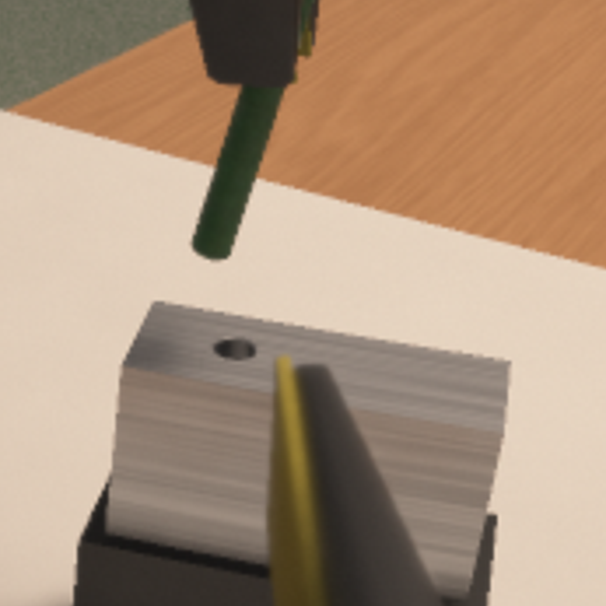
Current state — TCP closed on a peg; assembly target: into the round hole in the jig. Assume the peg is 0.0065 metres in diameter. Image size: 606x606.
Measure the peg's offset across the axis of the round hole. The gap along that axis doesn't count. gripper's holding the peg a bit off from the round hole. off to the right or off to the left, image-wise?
to the left

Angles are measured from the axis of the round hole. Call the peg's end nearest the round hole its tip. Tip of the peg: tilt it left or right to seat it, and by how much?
Right by 11°

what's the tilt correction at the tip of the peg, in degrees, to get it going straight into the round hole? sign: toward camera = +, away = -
-6°

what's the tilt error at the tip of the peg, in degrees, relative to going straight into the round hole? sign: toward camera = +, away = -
+6°
